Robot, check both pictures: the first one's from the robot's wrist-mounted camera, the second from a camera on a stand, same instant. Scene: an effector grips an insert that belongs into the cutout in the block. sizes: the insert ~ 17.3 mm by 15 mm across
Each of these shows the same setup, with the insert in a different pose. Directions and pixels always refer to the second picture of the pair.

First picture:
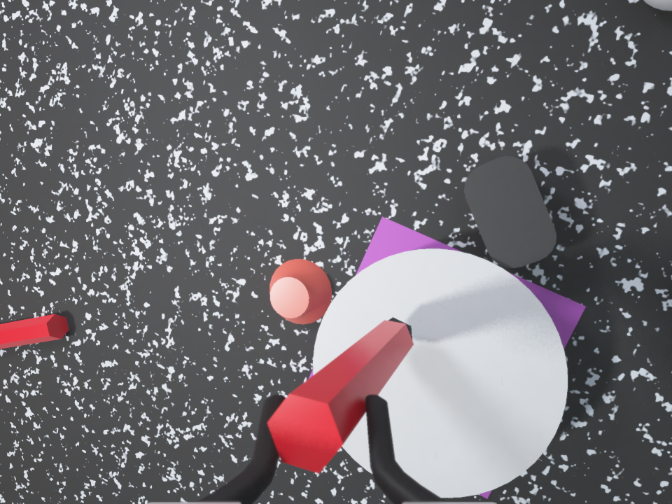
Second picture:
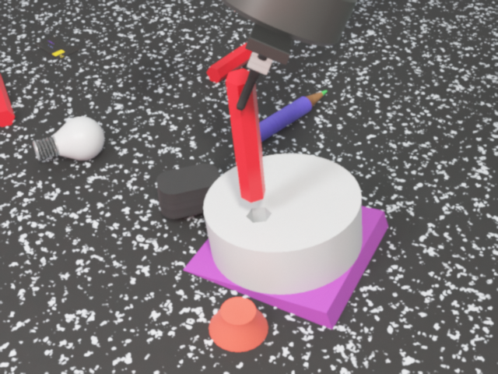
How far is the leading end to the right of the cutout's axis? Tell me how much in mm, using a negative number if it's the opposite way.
-1.7

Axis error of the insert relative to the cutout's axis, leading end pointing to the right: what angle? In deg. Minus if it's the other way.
-1.1

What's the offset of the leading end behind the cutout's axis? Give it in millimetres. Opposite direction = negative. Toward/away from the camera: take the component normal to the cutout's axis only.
1.1

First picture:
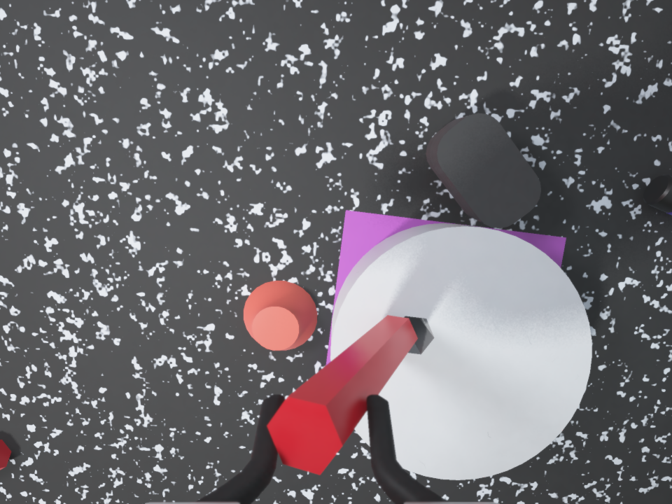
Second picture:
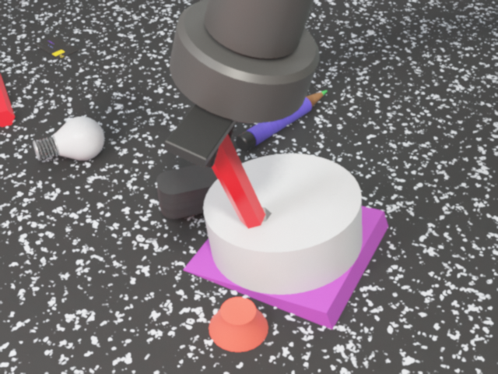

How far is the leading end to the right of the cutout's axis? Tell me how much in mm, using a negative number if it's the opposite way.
-4.1

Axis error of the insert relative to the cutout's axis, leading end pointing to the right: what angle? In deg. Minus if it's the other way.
10.4

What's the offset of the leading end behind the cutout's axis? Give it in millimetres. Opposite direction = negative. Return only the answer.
-6.1

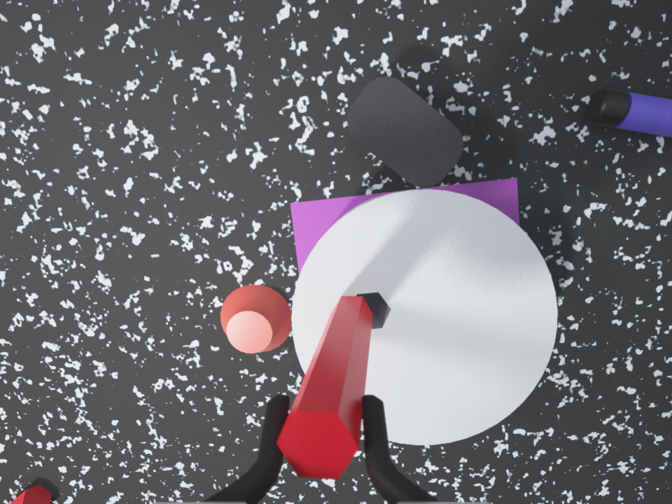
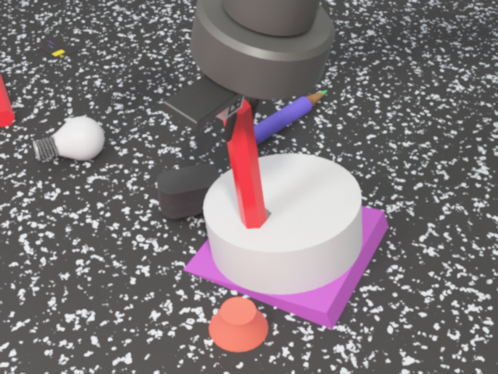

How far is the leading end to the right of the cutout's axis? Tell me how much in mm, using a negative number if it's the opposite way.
-3.8

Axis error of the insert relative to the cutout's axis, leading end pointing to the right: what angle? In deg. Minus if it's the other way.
0.6

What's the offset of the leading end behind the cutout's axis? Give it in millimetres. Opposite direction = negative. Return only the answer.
-6.3

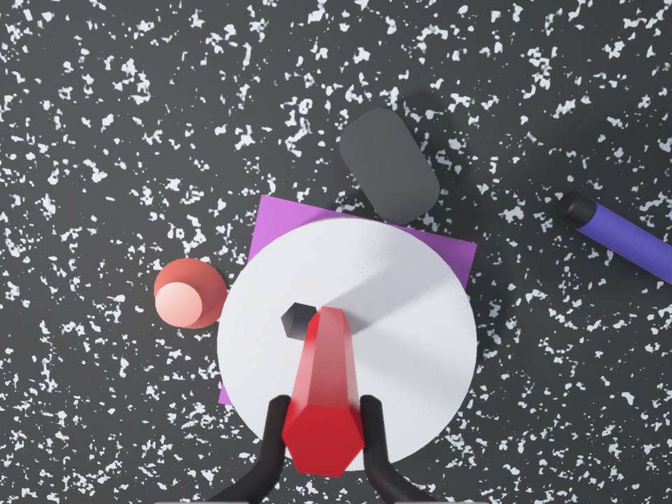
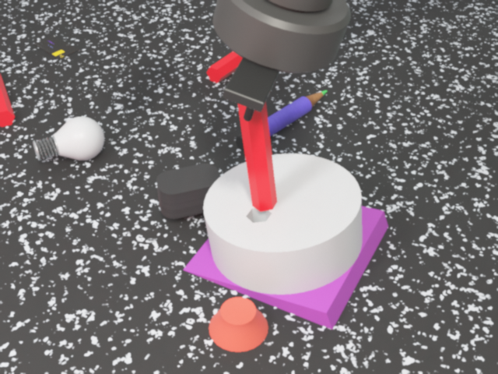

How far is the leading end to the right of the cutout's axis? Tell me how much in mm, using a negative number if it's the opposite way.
4.9

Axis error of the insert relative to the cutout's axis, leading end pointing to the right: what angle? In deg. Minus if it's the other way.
0.0

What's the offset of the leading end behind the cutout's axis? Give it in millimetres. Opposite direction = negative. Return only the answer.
10.7

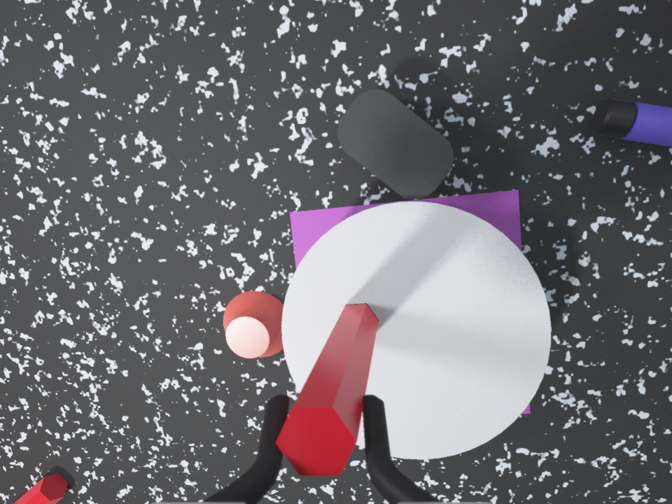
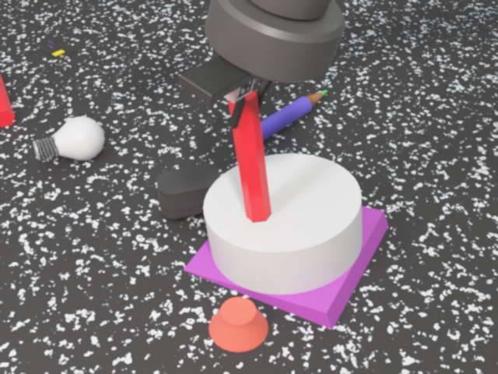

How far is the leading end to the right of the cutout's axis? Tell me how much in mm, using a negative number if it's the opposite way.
-0.1

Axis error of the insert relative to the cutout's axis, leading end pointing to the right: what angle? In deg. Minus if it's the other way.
0.0

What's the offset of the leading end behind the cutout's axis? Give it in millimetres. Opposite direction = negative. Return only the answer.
-0.1

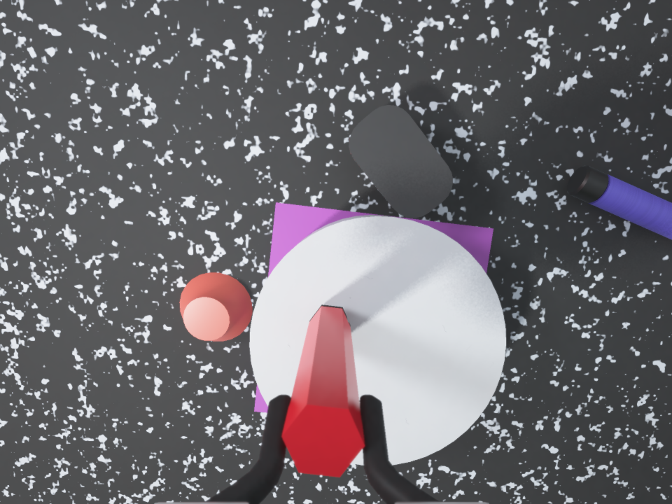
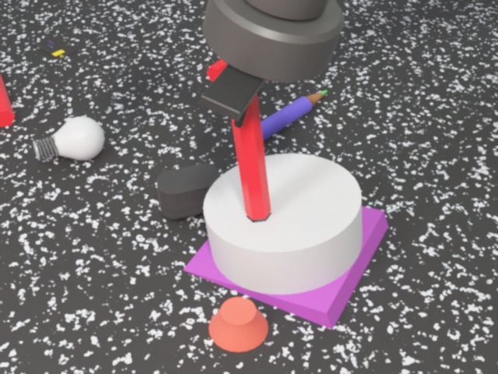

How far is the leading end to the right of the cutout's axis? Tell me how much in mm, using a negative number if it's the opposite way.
-0.1

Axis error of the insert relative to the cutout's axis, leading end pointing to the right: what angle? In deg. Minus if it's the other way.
-0.1

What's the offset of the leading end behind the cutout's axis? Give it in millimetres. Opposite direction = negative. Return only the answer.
-0.1
